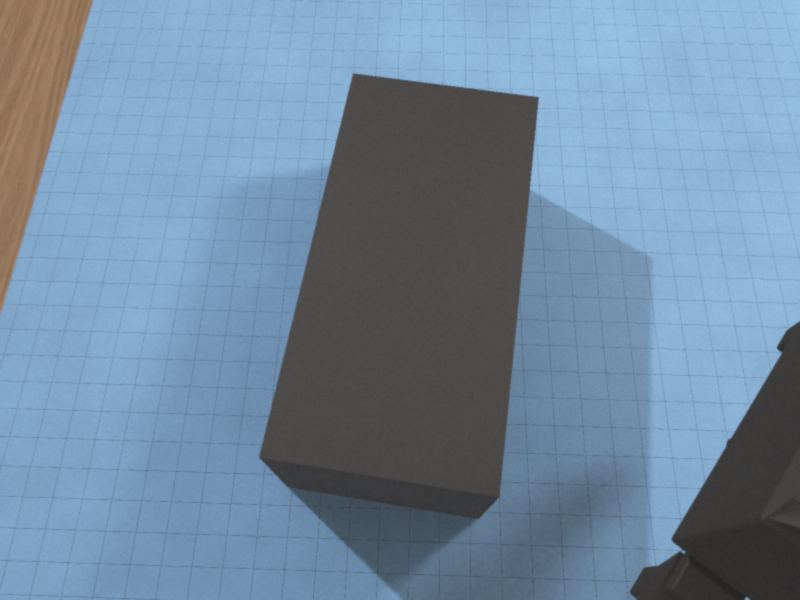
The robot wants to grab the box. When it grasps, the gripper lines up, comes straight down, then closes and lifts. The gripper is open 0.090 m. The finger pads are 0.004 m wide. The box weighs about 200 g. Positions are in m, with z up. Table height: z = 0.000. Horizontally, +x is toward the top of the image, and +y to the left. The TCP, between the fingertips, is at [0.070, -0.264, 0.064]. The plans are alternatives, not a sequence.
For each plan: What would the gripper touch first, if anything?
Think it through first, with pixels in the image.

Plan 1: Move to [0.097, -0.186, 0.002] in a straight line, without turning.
Path of the gripper's tip: [723, 457] to [464, 421]
Height above the table: 0.064 m to 0.002 m
After 0.075 m, the body of the gripper hits the box at [507, 415].
Answer: The box

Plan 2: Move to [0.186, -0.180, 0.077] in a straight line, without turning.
Path of the gripper's tip: [723, 457] to [457, 143]
Height above the table: 0.064 m to 0.077 m
Nothing is in the way.
Answer: Nothing
